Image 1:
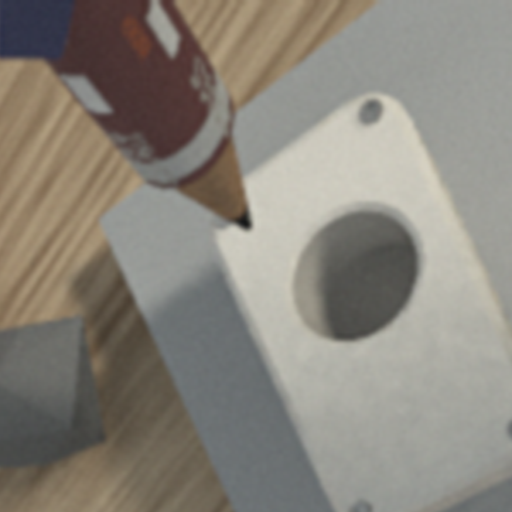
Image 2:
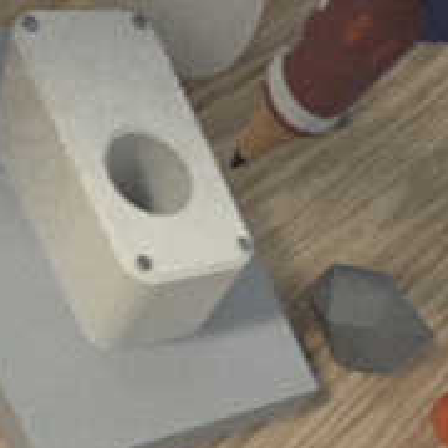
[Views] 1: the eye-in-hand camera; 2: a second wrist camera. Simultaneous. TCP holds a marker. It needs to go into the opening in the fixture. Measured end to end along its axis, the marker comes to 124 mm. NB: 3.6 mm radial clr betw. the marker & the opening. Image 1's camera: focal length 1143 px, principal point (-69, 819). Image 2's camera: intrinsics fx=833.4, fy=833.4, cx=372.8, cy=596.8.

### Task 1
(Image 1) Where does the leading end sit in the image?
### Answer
(248, 226)
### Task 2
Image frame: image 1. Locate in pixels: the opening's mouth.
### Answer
(352, 275)
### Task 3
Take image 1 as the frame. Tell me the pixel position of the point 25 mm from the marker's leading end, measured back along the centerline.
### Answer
(208, 171)
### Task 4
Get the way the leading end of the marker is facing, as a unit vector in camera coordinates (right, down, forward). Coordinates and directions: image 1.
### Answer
[0.53, -0.03, 0.85]
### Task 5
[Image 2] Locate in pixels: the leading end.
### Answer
(233, 165)
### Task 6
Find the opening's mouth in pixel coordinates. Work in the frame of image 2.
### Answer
(152, 171)
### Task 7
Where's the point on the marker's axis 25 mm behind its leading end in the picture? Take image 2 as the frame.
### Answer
(271, 125)
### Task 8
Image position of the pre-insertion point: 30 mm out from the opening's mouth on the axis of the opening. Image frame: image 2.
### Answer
(184, 102)
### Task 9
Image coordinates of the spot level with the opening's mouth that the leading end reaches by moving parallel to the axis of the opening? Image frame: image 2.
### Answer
(205, 212)
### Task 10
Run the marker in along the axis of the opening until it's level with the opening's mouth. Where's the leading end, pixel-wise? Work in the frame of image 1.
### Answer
(276, 247)
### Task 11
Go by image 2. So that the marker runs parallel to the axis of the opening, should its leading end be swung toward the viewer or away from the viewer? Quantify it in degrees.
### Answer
toward, 10 deg
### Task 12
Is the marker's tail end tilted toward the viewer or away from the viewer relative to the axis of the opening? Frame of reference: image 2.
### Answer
toward
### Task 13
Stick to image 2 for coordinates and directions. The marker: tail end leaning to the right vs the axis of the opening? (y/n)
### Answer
yes
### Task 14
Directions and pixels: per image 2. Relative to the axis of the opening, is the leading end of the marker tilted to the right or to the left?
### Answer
left
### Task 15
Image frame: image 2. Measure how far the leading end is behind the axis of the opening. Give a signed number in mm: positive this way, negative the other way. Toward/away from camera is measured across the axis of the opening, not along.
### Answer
-1.2
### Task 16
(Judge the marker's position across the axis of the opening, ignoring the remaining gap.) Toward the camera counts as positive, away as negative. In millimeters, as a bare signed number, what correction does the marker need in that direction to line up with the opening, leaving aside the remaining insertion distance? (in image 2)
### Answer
-1.2
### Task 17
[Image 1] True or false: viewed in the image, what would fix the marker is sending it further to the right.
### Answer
True
